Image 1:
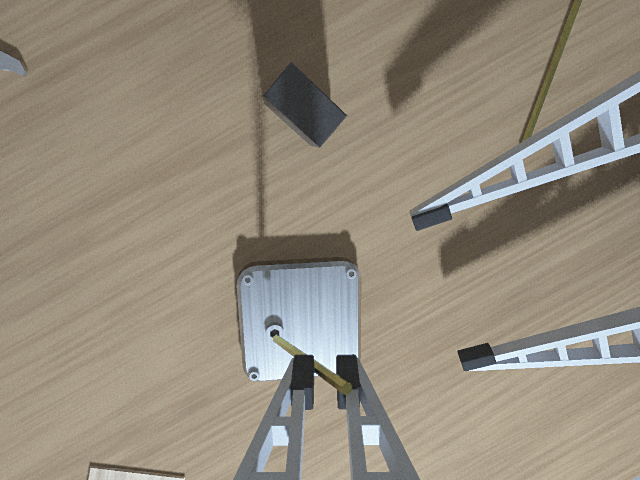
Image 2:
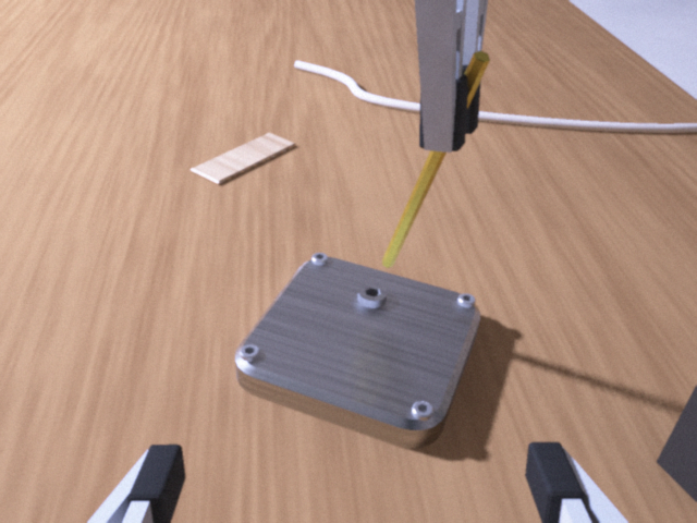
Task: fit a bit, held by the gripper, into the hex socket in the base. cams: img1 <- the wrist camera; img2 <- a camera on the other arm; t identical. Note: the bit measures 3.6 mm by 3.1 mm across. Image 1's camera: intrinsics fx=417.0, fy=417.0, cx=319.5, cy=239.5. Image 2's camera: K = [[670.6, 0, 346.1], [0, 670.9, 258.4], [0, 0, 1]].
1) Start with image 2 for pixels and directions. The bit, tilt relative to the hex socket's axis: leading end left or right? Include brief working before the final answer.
Leading end at [387, 263]
50 mm back along its center line: [441, 144]
If it were straight, that would be at [405, 100]
The difference has a component of 38.9 px right
At about 4.22 px/mm, that's 38.9 / 4.22 = 9.2 mm
Its tail end leans asin(9.2 / 50) = 11° that way, so its leading end points left
Final answer: Left
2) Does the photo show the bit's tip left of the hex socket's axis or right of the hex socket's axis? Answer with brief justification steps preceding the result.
Leading end at [387, 263], hex socket at [372, 291]
Gap along the axis ≈ 12.3 mm
Pushed straight in, it lands at [383, 296]
Its miss has a component of 11.4 px right
Scale that way ≈ 3.31 px/mm
Offset = 11.4 / 3.31 = 3.4 mm
Final answer: Right
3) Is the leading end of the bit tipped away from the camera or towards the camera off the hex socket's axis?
Away
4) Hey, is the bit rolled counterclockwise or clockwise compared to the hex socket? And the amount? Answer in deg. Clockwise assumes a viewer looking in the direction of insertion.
Can't tell exactly from this view: somewhere between 20° clockwise and 11° counterclockwise. I'd look again from closer, or from another side.
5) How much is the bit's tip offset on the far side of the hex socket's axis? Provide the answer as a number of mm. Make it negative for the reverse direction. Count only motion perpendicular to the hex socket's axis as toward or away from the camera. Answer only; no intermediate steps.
-1.6
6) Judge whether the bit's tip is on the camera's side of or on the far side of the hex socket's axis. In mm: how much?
1.6 mm to the camera's side
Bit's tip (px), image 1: [276, 338]
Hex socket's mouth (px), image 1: [274, 333]
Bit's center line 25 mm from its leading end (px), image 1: [292, 350]
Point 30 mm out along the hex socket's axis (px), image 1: [276, 367]
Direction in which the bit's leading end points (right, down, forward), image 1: [-0.35, 0.04, 0.94]
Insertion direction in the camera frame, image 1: [-0.12, -0.24, 0.96]
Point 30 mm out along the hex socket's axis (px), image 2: [381, 207]
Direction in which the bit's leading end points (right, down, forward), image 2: [-0.20, 0.55, 0.81]
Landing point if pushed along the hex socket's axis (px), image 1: [275, 326]
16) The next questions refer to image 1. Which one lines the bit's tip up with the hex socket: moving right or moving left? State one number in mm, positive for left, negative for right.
0.6
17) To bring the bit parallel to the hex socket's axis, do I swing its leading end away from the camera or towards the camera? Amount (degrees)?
16° towards
